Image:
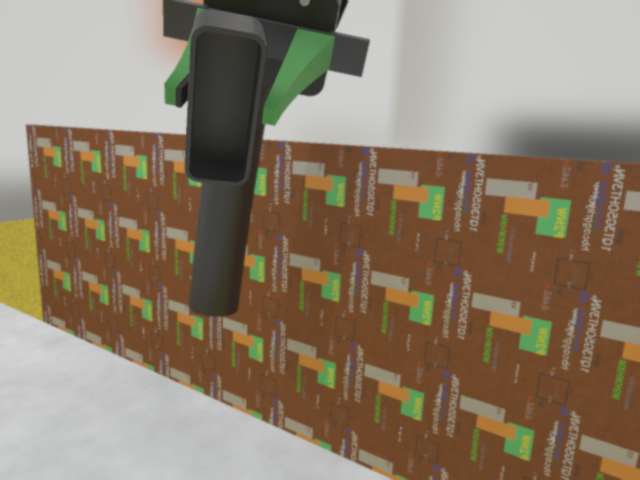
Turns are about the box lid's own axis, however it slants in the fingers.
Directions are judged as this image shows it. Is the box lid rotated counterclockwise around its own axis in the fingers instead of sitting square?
no
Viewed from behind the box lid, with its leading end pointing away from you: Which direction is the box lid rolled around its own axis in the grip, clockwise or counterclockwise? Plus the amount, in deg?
counterclockwise, 2 deg
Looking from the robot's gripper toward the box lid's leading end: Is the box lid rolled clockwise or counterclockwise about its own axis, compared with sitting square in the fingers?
counterclockwise
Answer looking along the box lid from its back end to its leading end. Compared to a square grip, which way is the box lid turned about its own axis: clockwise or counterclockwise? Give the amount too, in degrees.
counterclockwise, 2 deg
